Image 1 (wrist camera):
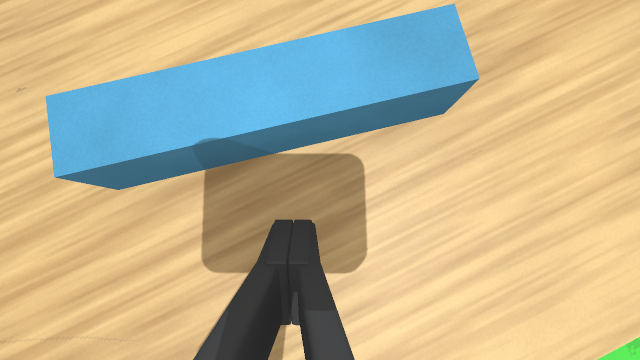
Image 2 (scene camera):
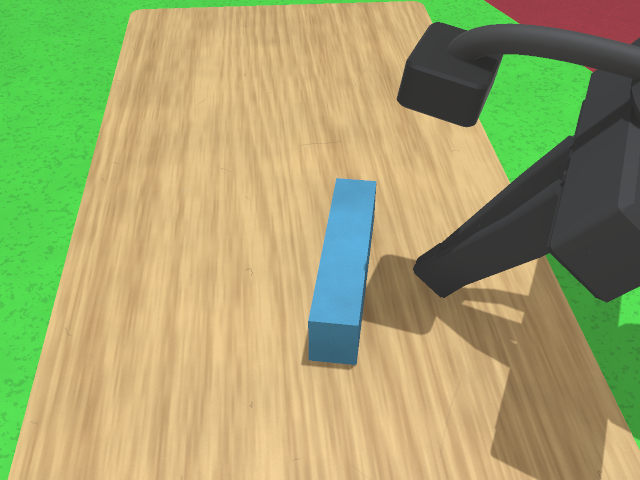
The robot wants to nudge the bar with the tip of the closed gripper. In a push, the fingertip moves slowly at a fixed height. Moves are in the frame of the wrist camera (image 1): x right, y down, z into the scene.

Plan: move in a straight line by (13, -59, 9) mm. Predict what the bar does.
It slides, and turns counterclockwise by about 20° (seen from above).

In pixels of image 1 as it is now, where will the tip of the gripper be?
(333, 83)

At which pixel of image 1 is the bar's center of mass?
(269, 106)
